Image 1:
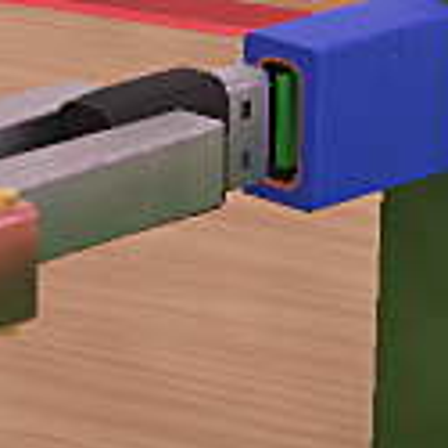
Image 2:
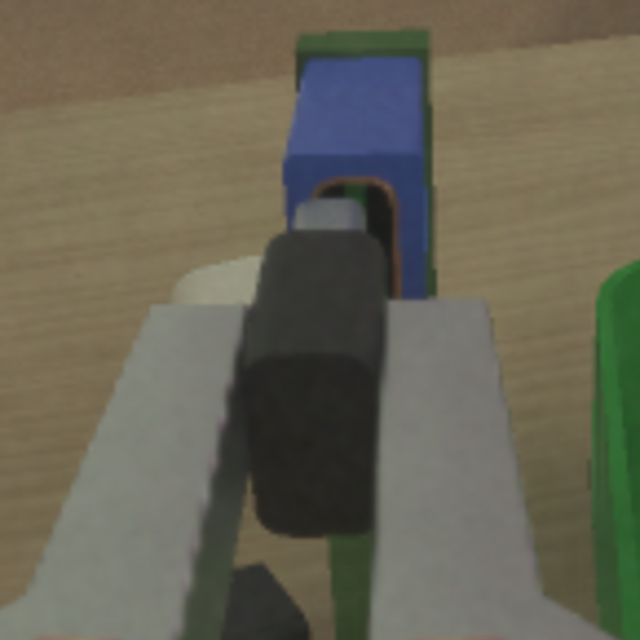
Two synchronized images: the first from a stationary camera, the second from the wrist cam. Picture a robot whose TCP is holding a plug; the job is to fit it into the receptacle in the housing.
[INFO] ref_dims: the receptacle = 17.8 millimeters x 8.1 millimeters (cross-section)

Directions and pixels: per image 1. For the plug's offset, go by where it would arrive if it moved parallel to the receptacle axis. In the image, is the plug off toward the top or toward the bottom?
Top
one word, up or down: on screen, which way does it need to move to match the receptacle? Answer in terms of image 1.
down
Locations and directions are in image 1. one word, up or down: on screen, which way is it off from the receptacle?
up
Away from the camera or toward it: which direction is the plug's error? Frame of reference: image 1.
Away from the camera.
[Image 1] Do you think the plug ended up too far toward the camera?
No
